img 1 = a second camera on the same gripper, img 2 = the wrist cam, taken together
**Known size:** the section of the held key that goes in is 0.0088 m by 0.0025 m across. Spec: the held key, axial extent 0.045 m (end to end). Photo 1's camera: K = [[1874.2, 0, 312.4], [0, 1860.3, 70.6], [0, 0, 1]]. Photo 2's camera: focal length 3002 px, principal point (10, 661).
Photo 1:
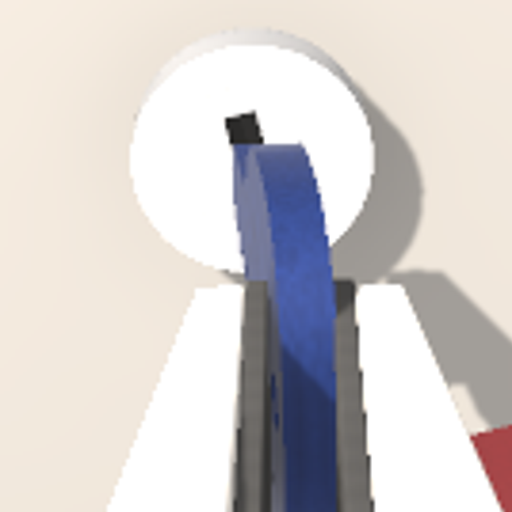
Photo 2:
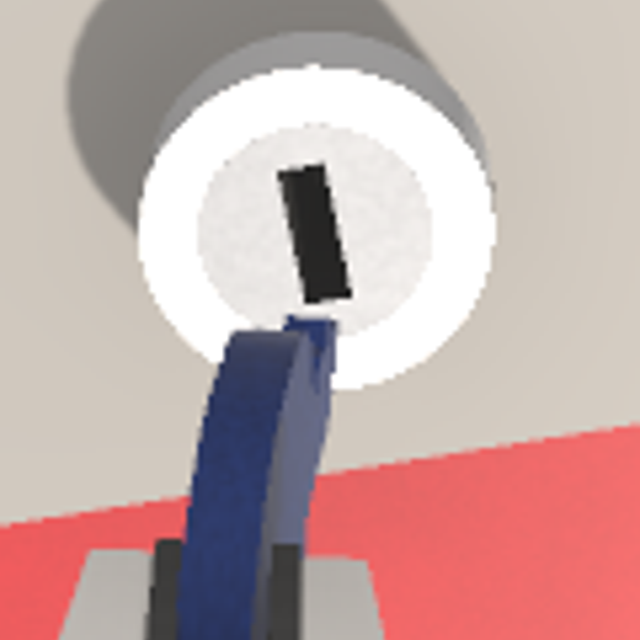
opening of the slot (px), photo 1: (252, 161)
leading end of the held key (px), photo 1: (247, 180)
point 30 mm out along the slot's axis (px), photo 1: (256, 292)
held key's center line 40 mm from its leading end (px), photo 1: (301, 400)
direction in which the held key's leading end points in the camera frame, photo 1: [-0.12, -0.30, 0.95]
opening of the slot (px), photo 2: (314, 234)
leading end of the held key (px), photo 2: (315, 338)
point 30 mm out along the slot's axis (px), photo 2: (296, 468)
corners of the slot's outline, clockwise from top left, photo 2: (276, 171), (324, 162), (352, 297), (305, 305)
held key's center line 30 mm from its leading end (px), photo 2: (249, 587)
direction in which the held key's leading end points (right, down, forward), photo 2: [0.20, -0.51, 0.83]
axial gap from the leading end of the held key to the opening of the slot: 10 mm
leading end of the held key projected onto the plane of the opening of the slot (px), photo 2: (321, 263)
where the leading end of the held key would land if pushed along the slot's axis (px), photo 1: (246, 141)

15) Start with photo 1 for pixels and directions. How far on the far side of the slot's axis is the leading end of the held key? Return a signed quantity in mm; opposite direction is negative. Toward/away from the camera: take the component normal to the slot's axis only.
-2

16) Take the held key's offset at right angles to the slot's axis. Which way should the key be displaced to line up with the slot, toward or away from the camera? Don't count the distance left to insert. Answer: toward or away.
away

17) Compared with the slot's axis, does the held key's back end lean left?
no

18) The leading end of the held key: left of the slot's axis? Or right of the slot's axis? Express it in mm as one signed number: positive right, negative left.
0

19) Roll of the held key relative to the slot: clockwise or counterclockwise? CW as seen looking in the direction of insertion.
clockwise

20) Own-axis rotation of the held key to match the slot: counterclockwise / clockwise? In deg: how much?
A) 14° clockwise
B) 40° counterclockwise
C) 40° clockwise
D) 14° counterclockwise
D

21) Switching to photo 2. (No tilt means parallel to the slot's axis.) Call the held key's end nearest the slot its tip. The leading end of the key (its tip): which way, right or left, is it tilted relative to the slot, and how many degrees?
Right, 5°

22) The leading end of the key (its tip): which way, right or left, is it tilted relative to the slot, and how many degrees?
Right, 5°
